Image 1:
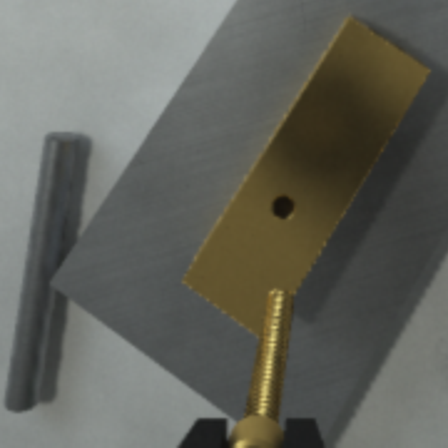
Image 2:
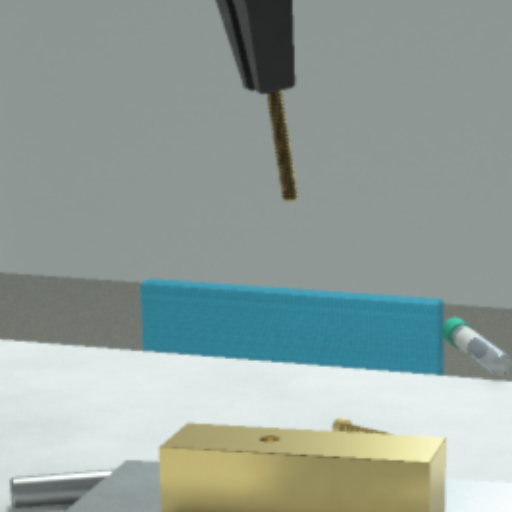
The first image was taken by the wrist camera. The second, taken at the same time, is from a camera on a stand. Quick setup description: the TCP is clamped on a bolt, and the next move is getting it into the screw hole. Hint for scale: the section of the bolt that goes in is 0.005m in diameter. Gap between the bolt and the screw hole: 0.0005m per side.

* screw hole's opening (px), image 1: (282, 207)
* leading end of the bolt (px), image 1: (280, 301)
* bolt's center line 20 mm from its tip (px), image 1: (267, 380)
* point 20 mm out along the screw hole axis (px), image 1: (275, 232)
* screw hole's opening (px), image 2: (269, 438)
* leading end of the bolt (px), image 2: (290, 199)
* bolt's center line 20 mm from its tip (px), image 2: (280, 131)
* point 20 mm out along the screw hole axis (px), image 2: (268, 375)
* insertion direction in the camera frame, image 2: [-0.01, 0.95, 0.31]
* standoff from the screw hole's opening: 74 mm
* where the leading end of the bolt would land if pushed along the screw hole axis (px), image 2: (294, 441)
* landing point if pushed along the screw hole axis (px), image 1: (304, 183)
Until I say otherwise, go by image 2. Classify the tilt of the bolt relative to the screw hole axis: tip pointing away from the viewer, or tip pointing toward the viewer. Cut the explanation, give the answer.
away
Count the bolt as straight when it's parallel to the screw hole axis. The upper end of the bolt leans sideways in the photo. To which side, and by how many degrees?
Left, 7.7°
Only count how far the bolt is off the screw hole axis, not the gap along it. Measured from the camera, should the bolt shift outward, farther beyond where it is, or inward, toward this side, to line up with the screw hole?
Outward
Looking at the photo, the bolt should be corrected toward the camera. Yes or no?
No
